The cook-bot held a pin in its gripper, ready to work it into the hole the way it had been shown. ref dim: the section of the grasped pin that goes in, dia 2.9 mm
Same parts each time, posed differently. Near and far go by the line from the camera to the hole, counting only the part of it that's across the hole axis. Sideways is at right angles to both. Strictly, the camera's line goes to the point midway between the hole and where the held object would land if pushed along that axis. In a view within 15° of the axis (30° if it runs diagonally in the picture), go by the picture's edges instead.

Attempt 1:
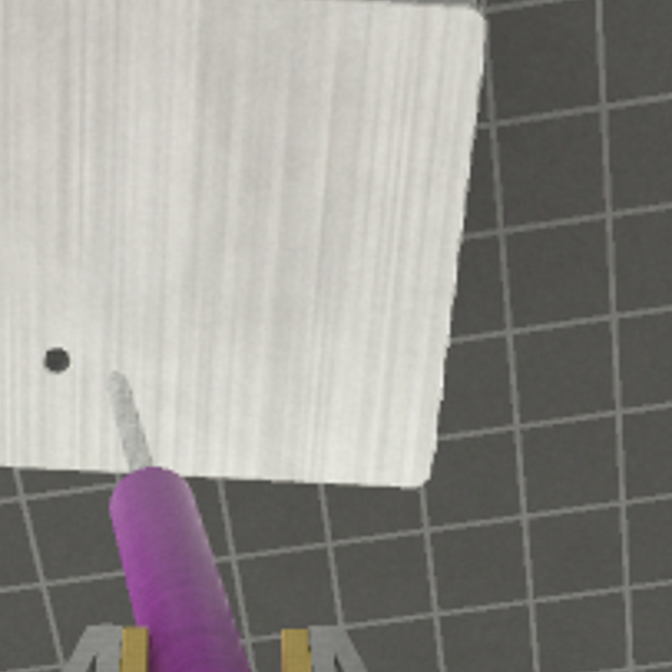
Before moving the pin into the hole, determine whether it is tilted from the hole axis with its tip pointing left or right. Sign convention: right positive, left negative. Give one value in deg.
-8
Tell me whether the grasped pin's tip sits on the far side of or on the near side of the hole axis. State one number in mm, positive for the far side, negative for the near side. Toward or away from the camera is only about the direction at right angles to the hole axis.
-1.6
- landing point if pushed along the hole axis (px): [115, 360]

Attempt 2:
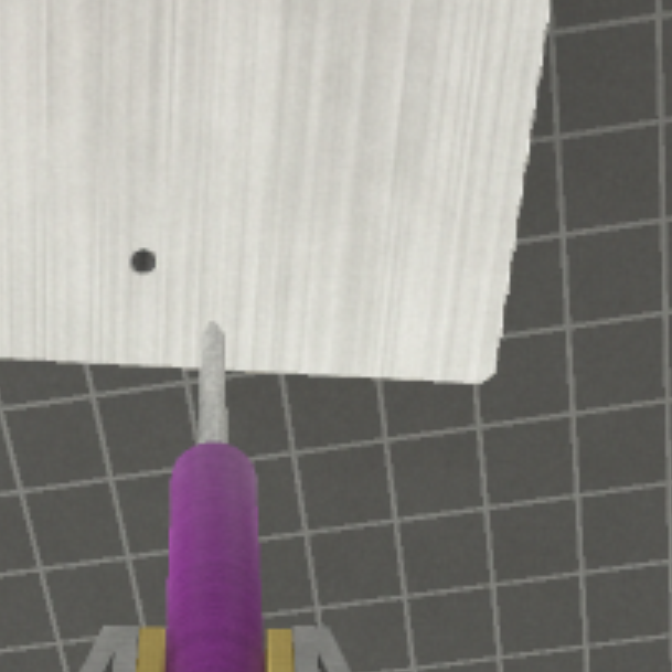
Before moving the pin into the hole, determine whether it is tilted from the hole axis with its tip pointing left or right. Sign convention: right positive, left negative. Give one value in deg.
0
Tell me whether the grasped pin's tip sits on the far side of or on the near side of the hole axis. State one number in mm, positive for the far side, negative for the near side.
-1.7
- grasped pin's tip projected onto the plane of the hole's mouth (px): [213, 255]

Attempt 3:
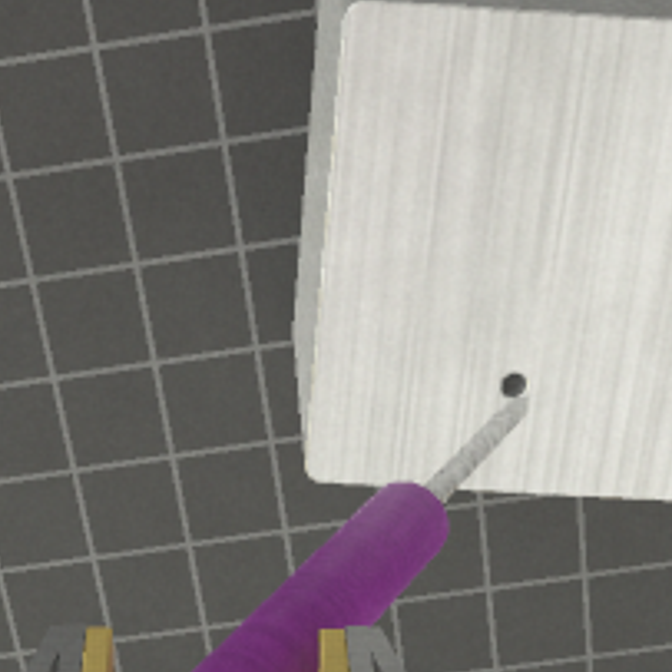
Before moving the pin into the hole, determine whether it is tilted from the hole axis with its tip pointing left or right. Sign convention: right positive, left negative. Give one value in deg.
23
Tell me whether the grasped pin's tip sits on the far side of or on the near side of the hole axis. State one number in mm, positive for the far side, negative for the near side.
-2.8
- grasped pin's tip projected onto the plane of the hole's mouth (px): [515, 364]

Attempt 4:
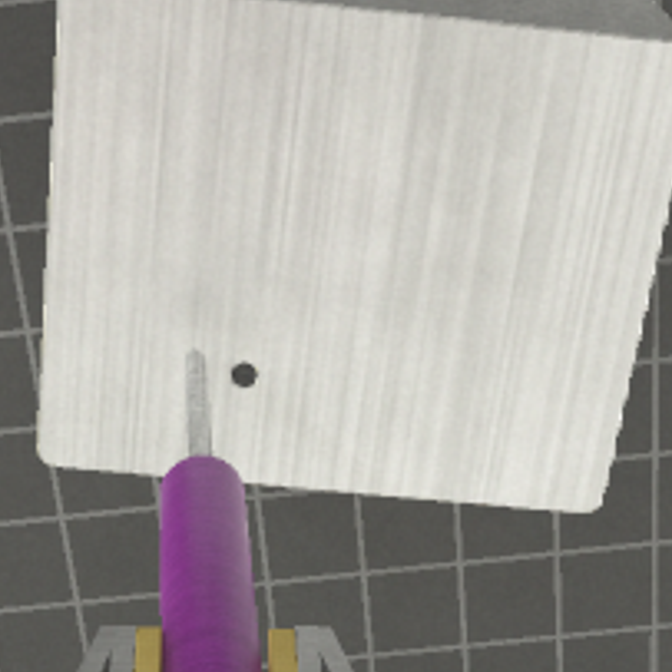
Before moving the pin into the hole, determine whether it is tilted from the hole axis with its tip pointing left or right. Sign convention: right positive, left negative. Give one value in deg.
-2
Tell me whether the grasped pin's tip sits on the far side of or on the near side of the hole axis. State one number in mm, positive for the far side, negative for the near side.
-4.8
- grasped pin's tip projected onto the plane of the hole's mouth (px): [194, 340]
